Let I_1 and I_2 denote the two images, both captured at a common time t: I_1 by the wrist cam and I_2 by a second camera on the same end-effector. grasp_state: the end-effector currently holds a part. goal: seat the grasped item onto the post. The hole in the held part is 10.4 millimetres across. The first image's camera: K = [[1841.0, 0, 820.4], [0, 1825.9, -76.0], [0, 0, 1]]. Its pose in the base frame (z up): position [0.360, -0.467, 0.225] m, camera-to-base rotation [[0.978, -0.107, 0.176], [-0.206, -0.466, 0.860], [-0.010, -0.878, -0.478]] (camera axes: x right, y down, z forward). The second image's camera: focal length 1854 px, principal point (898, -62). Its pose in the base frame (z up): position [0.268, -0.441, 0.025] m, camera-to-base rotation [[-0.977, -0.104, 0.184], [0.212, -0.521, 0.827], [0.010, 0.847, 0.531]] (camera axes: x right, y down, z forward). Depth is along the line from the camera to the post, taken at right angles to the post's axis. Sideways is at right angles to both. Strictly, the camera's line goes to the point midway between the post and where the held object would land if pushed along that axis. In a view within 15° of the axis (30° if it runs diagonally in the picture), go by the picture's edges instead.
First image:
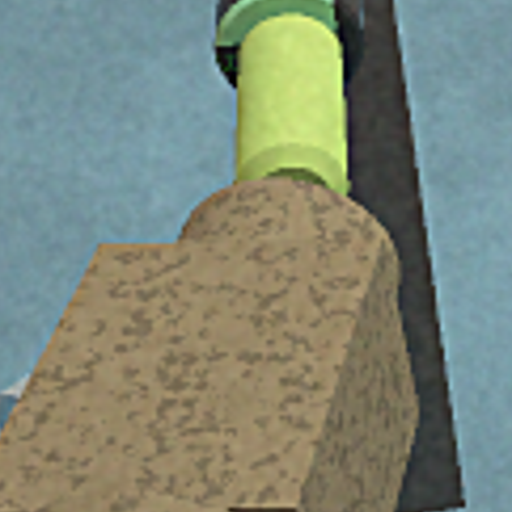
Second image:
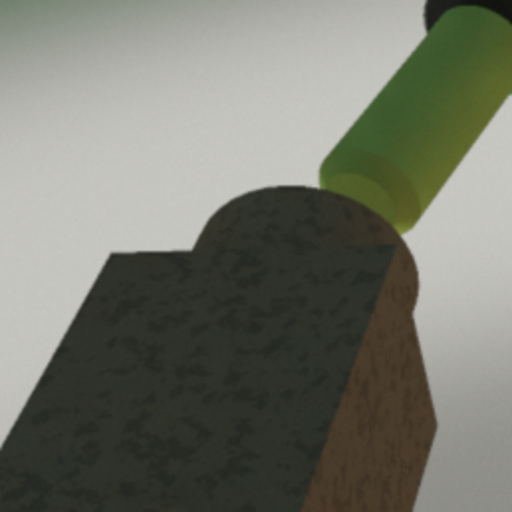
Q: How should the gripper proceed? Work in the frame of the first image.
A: Tilt the part's rear end 14° right and 4° toward the camera, pivoting on its leading end. Then slide it straight on.
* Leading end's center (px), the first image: (291, 261)
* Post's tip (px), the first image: (291, 198)
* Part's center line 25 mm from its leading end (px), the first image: (202, 493)
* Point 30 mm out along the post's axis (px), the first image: (292, 439)
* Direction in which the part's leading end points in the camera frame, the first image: [0.00, -0.51, 0.86]
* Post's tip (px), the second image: (360, 204)
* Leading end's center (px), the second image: (309, 270)
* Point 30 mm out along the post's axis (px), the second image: (157, 467)
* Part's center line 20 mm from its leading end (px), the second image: (232, 453)
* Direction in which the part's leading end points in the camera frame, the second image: [0.00, -0.51, 0.86]
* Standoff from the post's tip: 8.7 mm
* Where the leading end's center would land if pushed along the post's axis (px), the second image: (361, 203)
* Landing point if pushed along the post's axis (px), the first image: (290, 200)
